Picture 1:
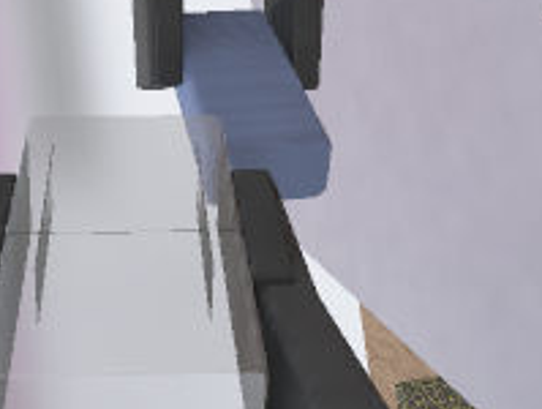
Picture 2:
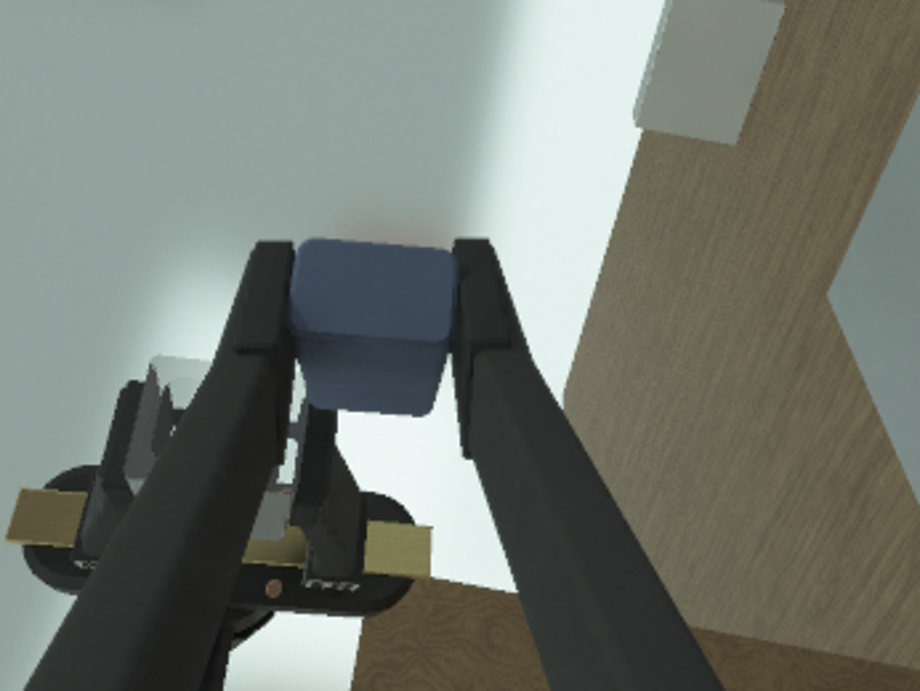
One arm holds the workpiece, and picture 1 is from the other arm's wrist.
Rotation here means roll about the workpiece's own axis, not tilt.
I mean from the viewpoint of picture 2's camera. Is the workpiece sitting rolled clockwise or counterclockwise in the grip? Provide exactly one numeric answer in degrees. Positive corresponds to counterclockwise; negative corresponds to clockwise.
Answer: -6
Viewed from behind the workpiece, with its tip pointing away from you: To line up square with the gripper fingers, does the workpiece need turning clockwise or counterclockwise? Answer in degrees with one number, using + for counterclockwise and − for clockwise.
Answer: +6
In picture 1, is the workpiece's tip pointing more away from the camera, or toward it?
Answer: toward
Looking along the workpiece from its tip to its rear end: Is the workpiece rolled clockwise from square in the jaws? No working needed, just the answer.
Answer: no
